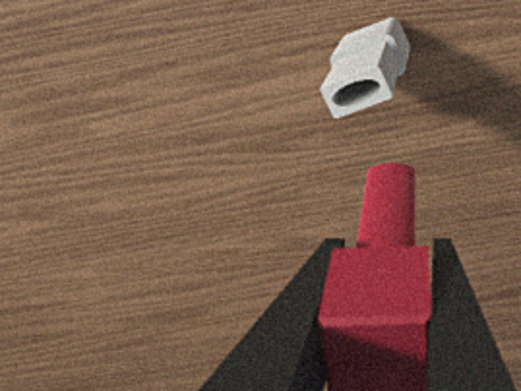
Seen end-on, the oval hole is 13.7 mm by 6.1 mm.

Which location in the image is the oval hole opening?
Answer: (356, 93)

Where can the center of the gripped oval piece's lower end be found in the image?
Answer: (391, 172)

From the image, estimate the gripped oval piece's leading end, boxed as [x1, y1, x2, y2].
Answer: [367, 163, 414, 180]

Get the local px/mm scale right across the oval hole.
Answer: 3.8

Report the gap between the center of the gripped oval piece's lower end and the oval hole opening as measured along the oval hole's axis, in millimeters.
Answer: 1.6

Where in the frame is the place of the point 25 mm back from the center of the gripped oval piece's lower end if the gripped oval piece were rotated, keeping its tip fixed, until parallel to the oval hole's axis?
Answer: (382, 222)

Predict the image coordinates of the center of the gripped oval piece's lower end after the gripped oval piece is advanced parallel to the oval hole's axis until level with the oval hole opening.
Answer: (391, 169)

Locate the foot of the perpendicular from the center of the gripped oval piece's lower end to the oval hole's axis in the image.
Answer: (355, 95)

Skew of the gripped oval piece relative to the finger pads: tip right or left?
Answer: left

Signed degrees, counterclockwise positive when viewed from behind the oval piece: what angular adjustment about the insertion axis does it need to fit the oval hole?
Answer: +21

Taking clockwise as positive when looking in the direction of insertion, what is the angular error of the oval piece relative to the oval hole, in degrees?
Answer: 21°

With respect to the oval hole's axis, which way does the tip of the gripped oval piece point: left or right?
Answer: left

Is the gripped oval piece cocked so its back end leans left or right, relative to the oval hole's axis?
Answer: right

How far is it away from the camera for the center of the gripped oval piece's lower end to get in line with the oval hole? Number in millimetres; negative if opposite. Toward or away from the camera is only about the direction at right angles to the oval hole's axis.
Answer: -19.4

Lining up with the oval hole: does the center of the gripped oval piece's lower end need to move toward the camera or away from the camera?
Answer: toward

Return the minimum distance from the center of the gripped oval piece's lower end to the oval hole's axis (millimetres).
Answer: 24.4
